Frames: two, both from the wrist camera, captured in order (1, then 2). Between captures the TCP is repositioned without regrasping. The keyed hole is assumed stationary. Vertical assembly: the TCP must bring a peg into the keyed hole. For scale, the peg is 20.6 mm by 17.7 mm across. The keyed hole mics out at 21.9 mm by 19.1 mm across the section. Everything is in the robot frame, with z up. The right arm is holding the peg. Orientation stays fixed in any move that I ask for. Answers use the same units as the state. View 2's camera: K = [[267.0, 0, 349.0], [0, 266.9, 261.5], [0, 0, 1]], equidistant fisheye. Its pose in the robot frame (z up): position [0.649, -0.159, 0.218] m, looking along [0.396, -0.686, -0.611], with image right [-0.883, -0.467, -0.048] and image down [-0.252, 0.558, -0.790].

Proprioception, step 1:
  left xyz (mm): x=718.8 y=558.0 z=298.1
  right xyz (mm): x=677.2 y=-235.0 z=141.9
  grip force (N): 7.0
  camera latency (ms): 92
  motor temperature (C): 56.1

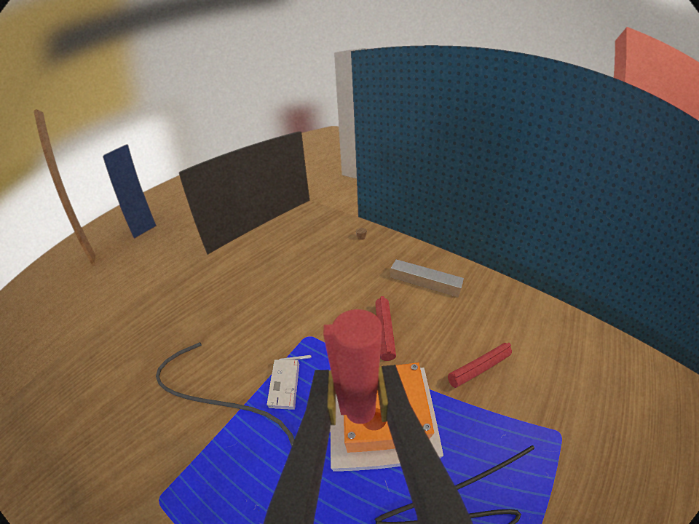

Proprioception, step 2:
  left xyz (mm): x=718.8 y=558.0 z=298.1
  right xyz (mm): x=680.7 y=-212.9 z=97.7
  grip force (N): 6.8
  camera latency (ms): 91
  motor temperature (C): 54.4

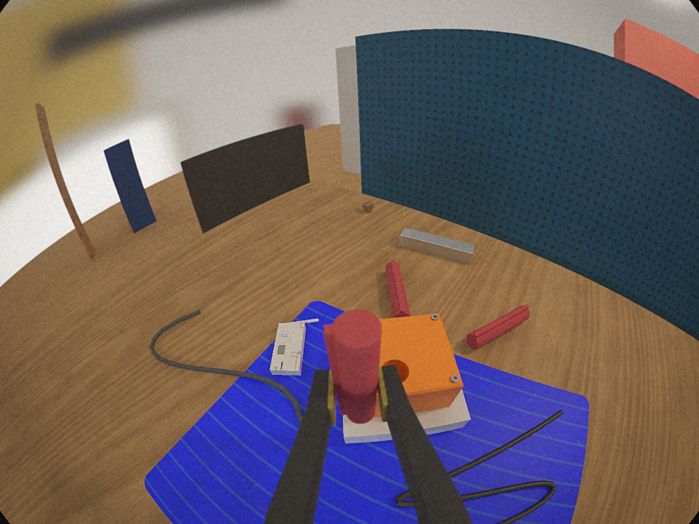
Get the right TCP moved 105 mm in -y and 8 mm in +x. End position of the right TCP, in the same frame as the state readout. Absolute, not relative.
x=688.7 y=-317.9 z=97.7
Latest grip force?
6.8 N
